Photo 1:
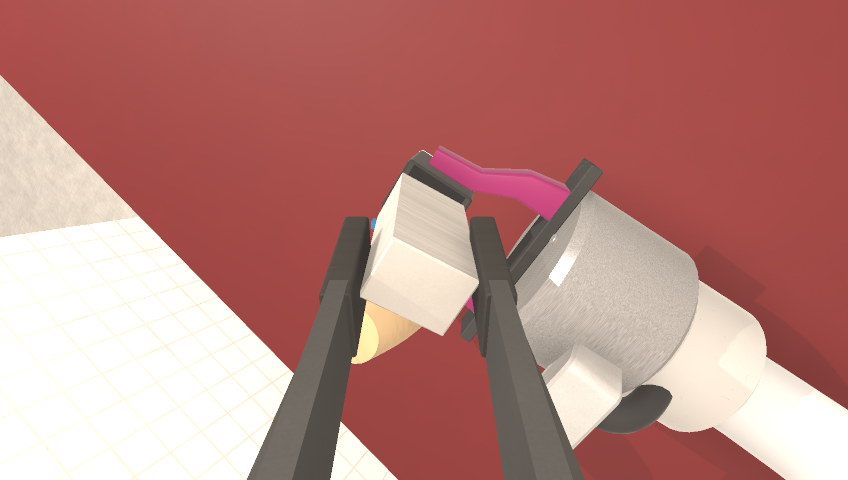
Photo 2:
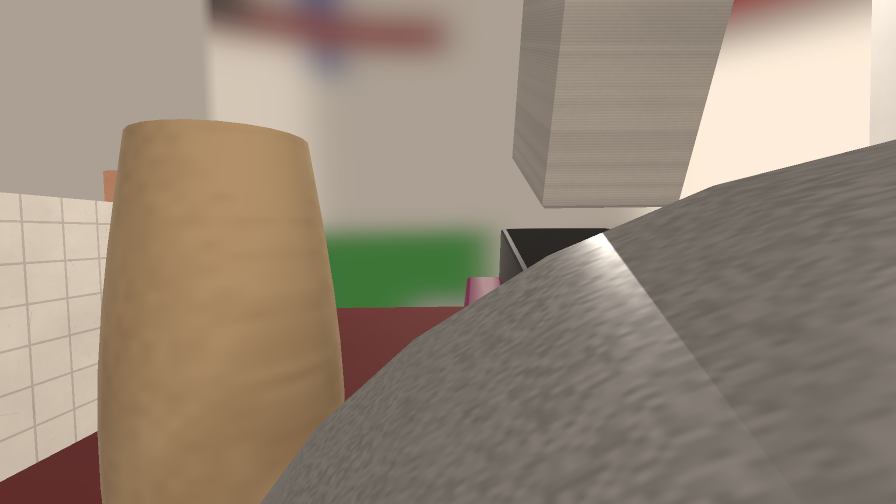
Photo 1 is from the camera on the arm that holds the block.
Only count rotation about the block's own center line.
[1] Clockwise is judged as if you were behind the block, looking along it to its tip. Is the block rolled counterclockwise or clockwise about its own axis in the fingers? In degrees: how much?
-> Clockwise, 30°
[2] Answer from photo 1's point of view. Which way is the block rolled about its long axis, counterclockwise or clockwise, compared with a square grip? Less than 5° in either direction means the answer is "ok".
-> Clockwise
